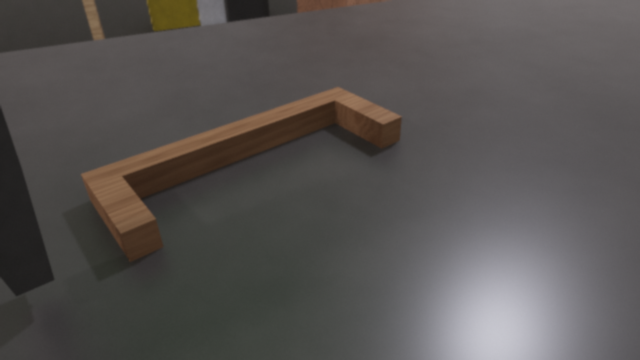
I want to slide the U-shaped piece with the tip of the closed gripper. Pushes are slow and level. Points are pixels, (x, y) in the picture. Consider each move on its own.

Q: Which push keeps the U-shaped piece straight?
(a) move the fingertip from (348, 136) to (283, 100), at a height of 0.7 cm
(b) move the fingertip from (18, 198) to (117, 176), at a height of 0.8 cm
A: (b)
